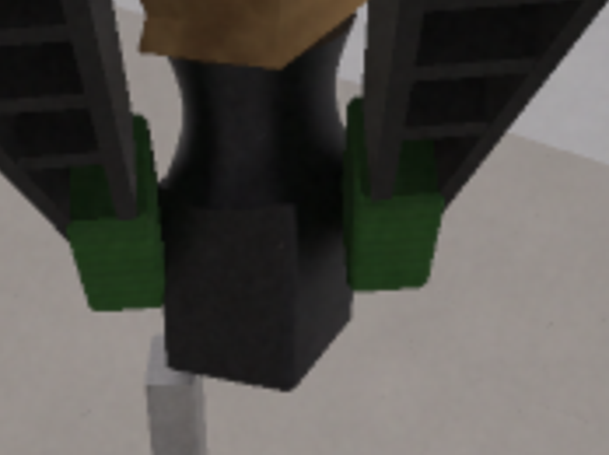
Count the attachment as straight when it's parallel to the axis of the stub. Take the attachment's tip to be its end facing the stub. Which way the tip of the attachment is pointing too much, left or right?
It points too much to the left.
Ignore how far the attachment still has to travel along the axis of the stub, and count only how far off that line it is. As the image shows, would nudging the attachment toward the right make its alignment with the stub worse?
Yes
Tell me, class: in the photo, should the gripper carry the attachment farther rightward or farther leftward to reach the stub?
It should carry it farther leftward.
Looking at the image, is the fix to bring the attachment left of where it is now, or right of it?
The fix is to bring it left.
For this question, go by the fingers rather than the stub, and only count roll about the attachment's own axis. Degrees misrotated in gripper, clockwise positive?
+25°
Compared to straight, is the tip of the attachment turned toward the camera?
Yes
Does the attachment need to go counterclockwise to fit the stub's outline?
Yes
